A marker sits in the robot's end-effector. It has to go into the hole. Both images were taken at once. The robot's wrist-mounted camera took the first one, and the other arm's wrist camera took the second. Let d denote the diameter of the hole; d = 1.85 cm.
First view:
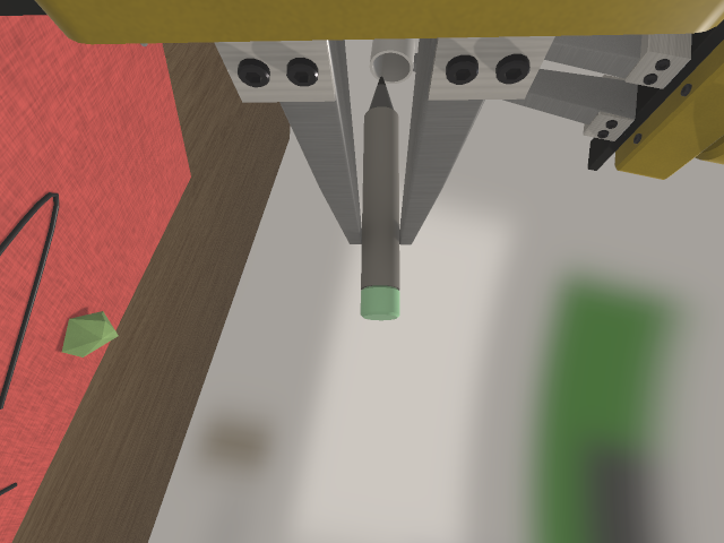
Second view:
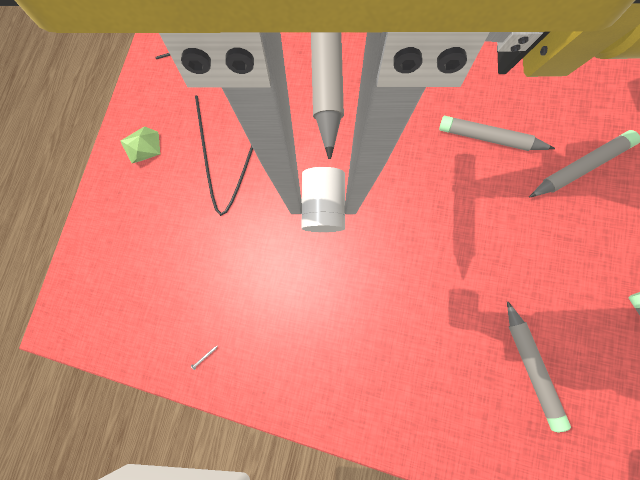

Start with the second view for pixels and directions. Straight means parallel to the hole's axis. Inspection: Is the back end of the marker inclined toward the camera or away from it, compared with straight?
The back end is inclined 5° toward the camera.
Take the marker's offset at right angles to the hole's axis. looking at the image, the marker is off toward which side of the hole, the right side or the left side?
the right side
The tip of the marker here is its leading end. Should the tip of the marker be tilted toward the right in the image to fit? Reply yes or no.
no
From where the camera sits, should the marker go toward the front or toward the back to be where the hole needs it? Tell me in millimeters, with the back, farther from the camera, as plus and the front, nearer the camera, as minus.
-4.0 mm
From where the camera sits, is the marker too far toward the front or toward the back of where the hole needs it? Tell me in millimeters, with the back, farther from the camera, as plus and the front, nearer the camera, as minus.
+4.0 mm
